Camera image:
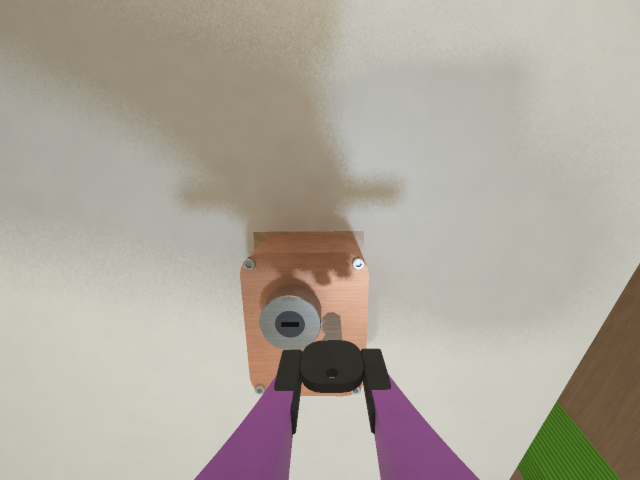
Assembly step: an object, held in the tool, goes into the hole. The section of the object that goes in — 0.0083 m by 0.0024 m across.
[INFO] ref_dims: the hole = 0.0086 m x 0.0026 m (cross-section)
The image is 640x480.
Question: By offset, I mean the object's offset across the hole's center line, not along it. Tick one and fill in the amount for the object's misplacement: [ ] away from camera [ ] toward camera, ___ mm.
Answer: Toward camera, 11.0 mm

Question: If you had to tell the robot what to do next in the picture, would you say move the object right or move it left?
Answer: I'd say move it left.

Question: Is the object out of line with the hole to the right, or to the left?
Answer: right

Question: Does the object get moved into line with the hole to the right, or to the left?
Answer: left
